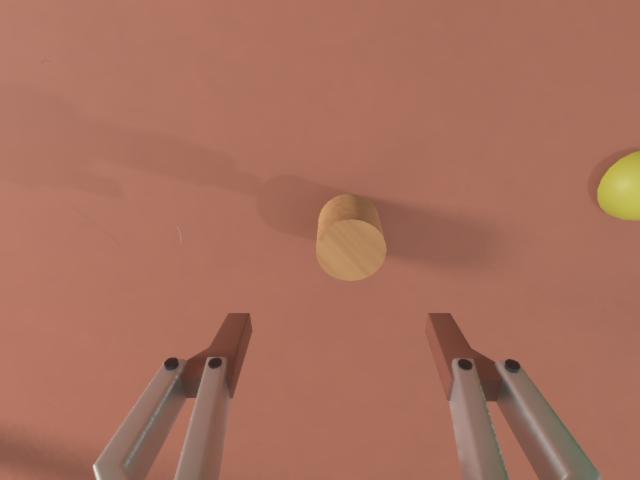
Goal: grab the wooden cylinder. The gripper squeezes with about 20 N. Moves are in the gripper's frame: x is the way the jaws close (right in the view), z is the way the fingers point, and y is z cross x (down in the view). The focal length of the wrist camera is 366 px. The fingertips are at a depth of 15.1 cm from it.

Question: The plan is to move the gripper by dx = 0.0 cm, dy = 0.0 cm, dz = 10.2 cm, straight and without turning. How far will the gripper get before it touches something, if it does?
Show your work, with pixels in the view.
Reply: Path of the gripper's tip: (337, 322) to (336, 220)
Height above the table: 8.7 cm to -1.5 cm
After 8.8 cm, a finger hits the table at (409, 221).
Answer: About 8.8 cm

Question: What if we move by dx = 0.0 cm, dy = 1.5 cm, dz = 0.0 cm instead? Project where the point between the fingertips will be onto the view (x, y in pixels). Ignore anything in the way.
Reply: (338, 350)

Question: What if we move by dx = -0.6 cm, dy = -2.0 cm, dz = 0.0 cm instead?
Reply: (322, 282)
